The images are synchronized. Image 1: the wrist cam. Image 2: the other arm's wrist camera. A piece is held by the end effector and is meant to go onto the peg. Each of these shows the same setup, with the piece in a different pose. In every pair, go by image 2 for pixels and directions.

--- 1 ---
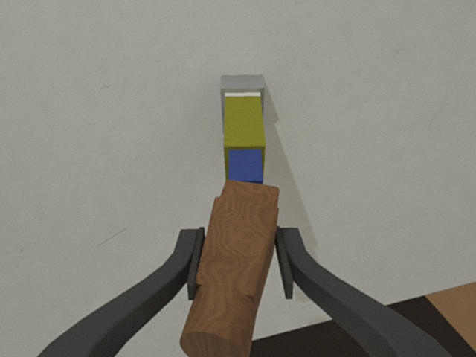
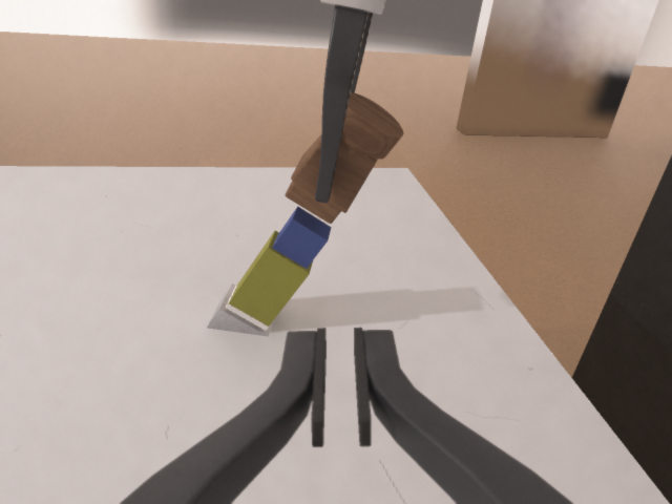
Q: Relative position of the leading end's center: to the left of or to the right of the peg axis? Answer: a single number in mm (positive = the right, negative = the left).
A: -8
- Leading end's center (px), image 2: x=313, y=198
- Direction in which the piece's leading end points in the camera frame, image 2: [-0.49, 0.56, 0.67]

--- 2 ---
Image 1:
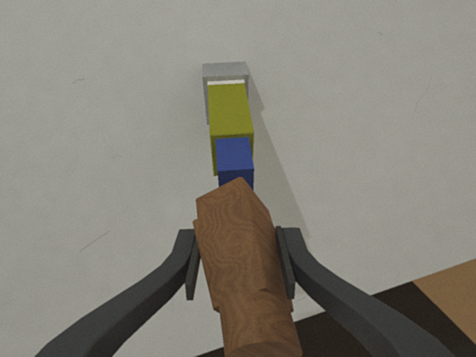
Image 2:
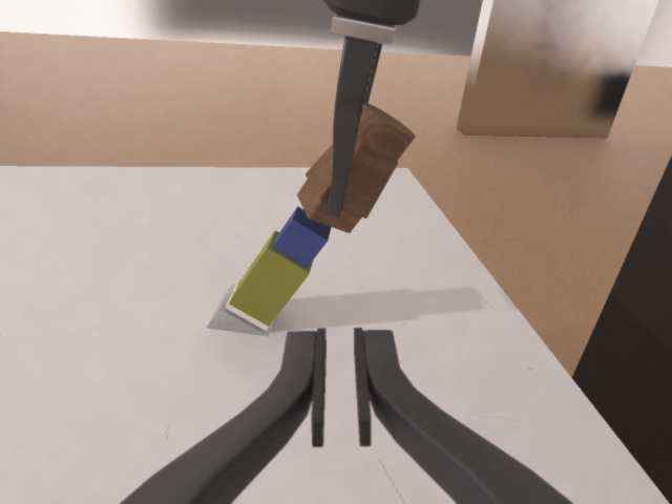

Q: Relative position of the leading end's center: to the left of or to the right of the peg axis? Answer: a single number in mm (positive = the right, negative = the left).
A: 2
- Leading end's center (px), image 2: x=323, y=214
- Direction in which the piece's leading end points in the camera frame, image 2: [-0.56, 0.72, 0.41]
